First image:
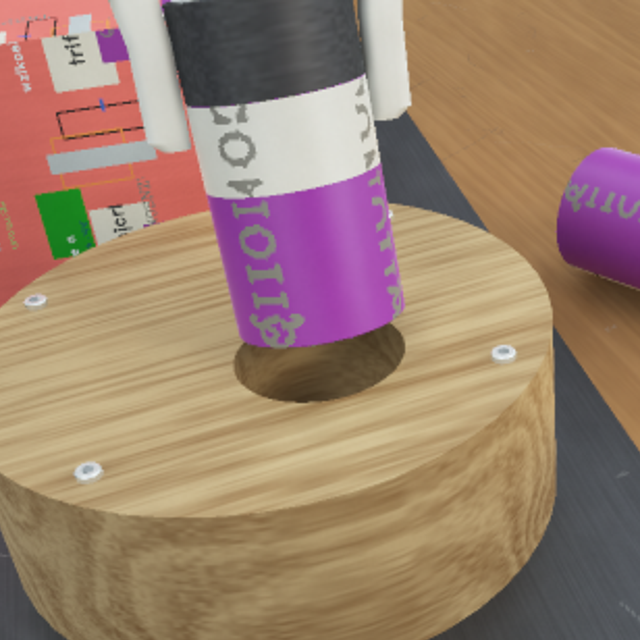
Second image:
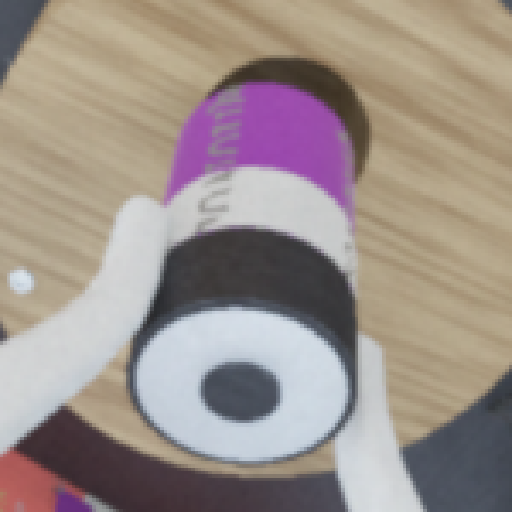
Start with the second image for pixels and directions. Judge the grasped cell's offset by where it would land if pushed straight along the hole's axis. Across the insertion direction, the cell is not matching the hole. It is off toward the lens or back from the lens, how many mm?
Back from the lens, 0.8 mm.
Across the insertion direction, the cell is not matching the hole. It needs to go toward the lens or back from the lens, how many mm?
Toward the lens, 0.8 mm.
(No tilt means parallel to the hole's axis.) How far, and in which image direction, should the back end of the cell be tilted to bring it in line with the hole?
9° to the right
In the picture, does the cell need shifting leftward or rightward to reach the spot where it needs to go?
It needs shifting rightward.
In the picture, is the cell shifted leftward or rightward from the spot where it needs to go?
It's shifted leftward.
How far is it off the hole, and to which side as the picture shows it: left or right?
4.0 mm to the left
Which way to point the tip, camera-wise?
Away from the camera.
